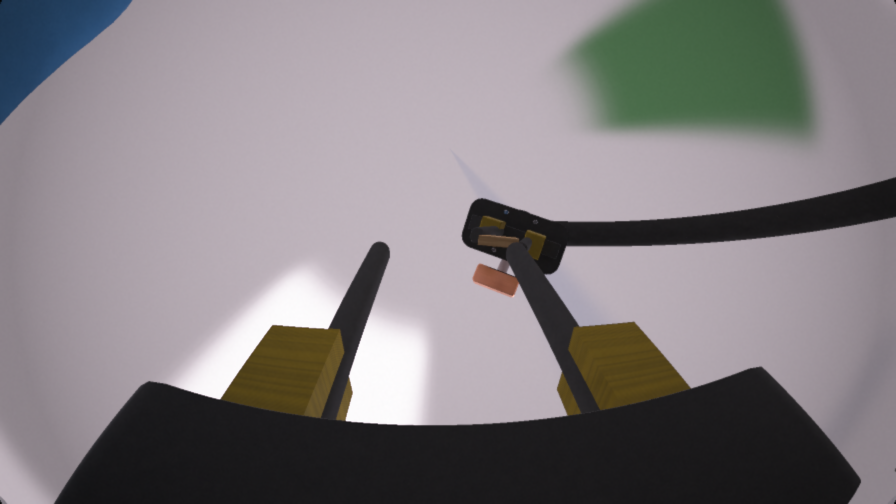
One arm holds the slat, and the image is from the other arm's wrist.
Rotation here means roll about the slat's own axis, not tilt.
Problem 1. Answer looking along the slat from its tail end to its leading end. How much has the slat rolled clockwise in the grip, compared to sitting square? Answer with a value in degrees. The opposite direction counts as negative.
13

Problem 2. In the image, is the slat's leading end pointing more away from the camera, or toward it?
toward
